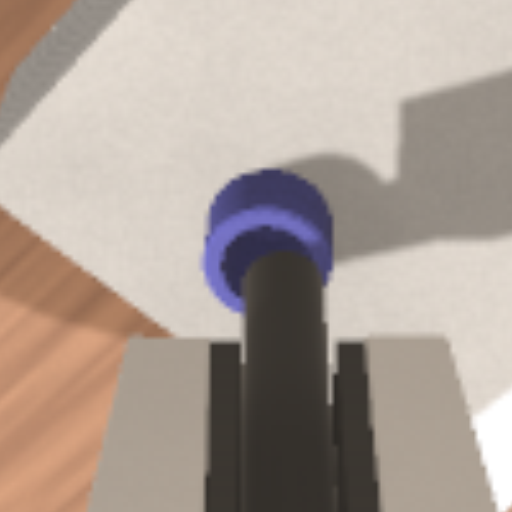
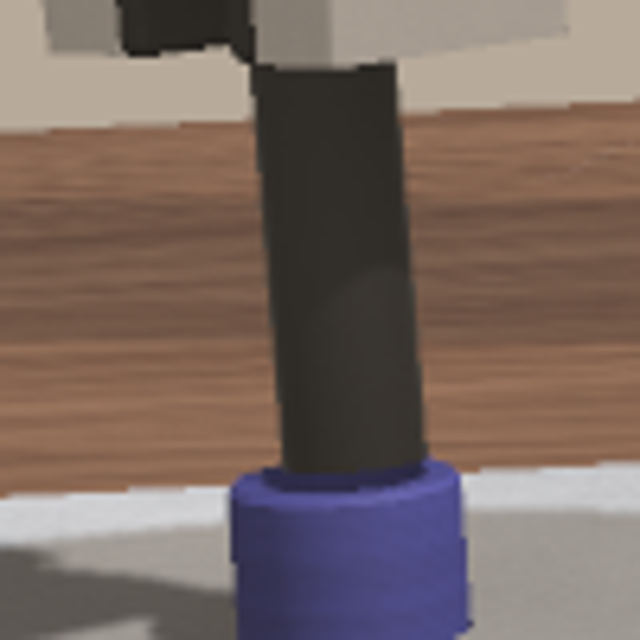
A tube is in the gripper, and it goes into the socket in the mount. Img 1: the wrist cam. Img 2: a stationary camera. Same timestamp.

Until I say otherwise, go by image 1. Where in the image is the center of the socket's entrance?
[267, 266]
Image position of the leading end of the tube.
[283, 285]
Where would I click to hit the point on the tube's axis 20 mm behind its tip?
[286, 406]
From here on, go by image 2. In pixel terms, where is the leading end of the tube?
[355, 461]
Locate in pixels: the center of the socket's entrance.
[343, 476]
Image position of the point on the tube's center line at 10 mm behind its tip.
[339, 272]
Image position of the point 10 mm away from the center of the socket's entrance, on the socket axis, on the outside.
[329, 287]
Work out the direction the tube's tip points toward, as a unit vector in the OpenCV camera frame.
[0.07, 0.99, 0.14]
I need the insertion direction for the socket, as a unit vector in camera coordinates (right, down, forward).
[0.06, 0.98, 0.18]
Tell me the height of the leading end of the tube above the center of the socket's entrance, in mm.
0.3 mm
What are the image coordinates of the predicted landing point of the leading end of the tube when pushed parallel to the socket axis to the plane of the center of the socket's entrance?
[355, 467]
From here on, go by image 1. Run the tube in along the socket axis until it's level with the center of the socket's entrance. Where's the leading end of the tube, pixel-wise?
[283, 284]
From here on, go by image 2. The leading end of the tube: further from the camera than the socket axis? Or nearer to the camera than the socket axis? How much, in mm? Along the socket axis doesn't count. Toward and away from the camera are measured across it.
Further, 2.3 mm
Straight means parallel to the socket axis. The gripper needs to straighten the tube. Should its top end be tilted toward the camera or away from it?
toward
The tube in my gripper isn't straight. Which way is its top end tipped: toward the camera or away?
Away from the camera.
